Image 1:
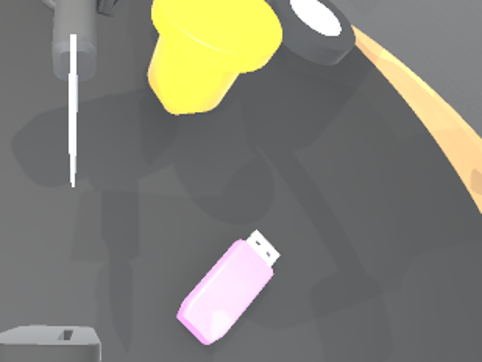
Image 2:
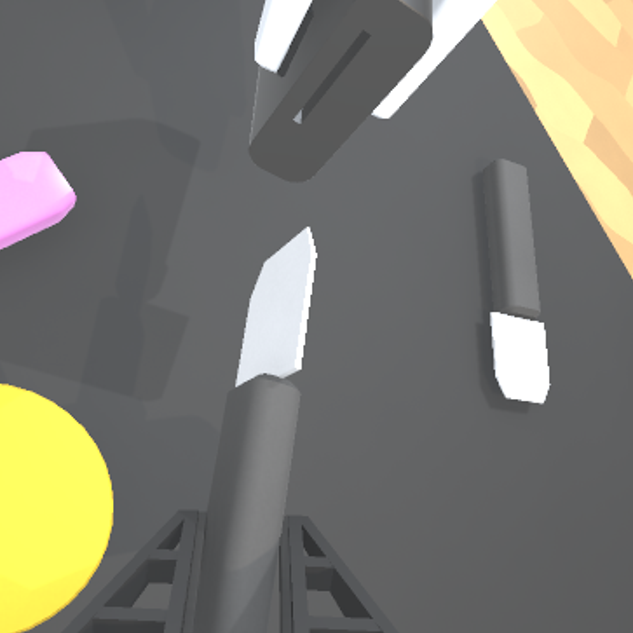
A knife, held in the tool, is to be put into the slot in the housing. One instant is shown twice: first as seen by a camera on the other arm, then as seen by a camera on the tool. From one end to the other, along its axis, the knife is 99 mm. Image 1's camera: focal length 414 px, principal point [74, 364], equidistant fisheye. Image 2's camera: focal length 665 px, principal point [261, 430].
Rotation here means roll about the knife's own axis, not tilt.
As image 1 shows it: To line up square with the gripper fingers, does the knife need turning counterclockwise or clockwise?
clockwise
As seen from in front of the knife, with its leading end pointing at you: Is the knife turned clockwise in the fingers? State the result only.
no
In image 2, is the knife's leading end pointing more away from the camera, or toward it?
away
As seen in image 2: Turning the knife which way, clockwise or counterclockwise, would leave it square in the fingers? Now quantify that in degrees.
counterclockwise, 27°
